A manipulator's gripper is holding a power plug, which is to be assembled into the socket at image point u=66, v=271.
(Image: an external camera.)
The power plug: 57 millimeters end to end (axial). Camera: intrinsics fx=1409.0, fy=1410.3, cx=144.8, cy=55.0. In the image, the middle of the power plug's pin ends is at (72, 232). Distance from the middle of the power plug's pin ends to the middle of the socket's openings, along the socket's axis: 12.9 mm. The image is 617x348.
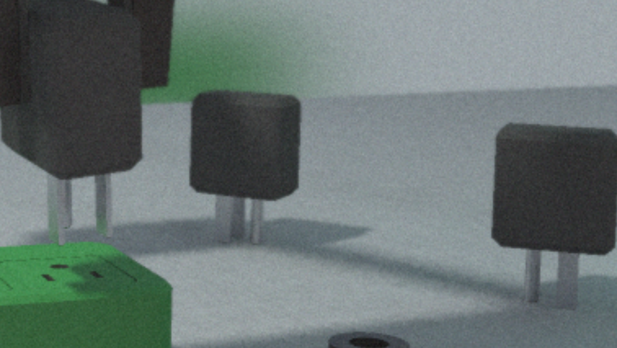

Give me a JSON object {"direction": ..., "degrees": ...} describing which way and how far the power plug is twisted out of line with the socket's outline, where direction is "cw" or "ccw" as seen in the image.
{"direction": "ccw", "degrees": 5.4}
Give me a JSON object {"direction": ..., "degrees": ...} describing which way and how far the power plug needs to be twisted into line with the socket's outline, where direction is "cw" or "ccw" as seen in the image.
{"direction": "cw", "degrees": 5.4}
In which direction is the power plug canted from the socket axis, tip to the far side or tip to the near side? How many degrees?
far side, 6.4 degrees
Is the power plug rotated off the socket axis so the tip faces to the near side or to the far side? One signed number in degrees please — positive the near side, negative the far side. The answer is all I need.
-6.4
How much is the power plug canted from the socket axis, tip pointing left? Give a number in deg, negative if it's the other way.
-2.7
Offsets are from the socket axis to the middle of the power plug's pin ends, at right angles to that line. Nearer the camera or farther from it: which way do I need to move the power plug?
Farther from it.
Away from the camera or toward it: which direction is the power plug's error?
Toward the camera.
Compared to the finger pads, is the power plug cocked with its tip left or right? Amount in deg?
0.0 degrees
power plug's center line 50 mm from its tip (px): (66, 33)
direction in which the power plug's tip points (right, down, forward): [0.02, 0.98, 0.19]
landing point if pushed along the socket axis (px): (71, 284)
